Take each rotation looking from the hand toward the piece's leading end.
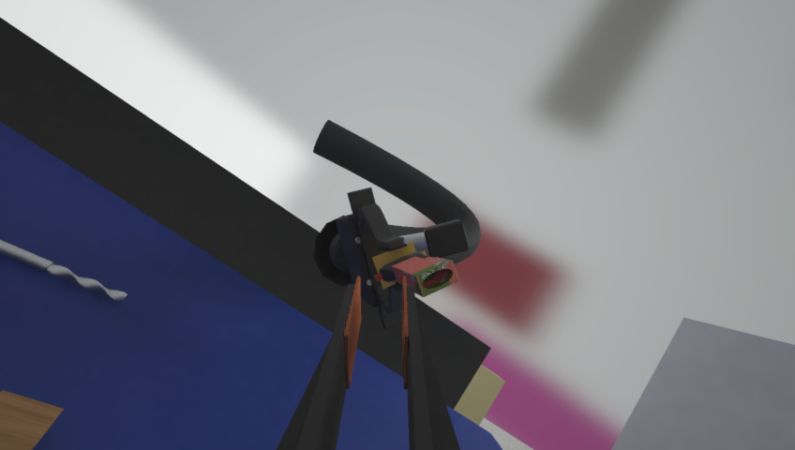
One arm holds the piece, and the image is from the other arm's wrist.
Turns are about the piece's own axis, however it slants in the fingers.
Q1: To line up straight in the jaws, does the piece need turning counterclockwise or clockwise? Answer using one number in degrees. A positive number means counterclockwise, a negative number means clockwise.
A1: 5
